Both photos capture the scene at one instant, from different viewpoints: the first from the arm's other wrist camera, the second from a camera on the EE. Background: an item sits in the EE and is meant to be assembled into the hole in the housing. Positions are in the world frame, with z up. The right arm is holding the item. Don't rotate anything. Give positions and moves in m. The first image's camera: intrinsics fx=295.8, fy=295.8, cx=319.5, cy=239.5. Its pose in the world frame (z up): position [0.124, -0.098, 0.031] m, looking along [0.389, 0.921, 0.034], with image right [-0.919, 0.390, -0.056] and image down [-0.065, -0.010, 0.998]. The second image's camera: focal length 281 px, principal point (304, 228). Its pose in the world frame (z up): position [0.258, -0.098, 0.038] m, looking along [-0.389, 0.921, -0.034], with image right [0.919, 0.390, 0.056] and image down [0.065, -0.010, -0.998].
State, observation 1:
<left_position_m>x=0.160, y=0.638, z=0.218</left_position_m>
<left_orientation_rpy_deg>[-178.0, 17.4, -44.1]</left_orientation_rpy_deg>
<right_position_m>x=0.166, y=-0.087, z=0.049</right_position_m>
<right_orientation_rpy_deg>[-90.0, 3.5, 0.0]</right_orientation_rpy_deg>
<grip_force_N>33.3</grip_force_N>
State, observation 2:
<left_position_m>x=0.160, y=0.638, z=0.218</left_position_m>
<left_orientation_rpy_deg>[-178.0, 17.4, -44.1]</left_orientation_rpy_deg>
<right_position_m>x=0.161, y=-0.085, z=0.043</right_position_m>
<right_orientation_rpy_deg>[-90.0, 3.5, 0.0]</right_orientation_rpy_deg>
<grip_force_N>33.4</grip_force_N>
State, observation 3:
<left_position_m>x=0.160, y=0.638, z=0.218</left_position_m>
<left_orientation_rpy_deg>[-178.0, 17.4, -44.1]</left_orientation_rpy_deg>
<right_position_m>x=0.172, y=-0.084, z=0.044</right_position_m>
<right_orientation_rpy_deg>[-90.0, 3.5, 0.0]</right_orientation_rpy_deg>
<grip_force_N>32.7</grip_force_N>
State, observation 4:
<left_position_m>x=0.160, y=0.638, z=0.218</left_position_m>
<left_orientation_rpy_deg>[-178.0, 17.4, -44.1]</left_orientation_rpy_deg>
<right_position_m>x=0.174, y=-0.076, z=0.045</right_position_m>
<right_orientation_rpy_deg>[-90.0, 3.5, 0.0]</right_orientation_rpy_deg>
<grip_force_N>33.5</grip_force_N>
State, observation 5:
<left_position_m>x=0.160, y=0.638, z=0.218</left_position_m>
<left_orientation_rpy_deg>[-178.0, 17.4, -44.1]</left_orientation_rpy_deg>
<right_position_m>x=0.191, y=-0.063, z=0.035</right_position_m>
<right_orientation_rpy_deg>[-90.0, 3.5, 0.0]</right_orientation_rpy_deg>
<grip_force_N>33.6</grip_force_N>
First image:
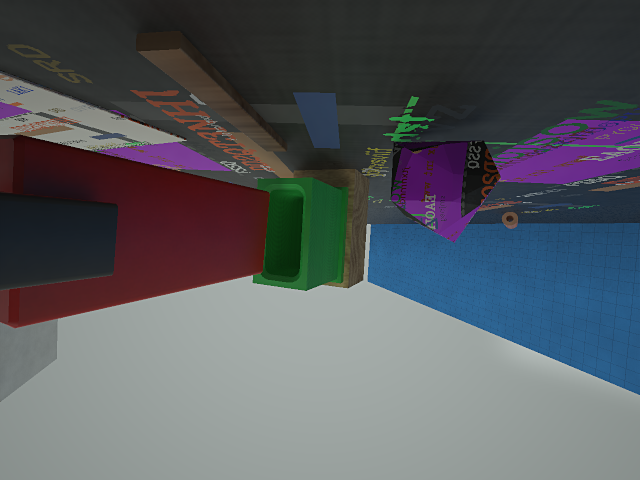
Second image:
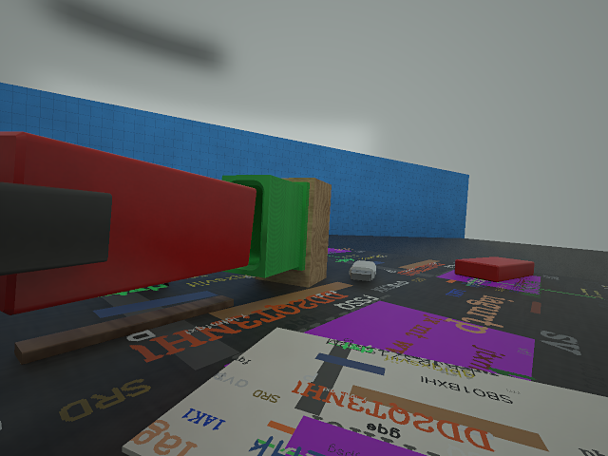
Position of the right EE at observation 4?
x=0.174, y=-0.076, z=0.045
